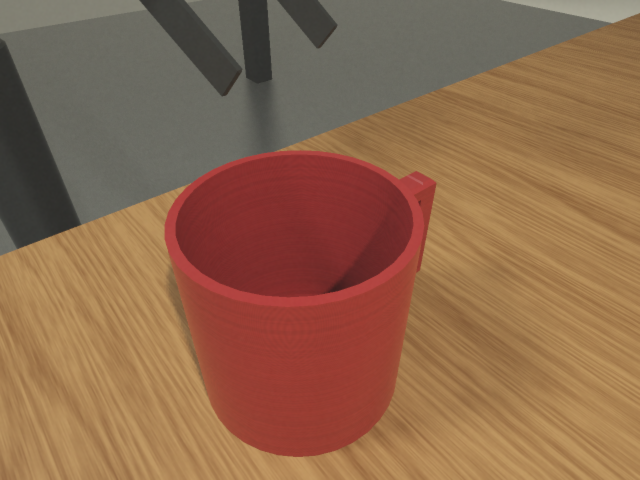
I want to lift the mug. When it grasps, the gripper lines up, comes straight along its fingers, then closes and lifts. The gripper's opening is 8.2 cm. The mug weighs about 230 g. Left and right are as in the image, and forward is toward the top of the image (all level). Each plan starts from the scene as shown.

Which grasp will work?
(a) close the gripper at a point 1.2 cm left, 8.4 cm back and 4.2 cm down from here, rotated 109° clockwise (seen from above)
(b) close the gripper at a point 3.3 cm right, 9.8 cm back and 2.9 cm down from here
(b)

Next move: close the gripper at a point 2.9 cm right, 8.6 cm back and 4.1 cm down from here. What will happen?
A finger hits the mug on the way in.

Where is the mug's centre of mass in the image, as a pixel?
(310, 303)

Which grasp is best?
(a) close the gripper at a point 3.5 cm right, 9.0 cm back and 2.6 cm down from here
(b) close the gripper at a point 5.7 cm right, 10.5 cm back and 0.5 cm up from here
(a)

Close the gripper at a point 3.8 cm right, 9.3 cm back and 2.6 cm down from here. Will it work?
Yes

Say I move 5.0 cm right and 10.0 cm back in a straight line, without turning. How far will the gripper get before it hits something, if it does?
All the way

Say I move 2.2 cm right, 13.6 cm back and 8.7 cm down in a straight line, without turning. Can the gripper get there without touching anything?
No
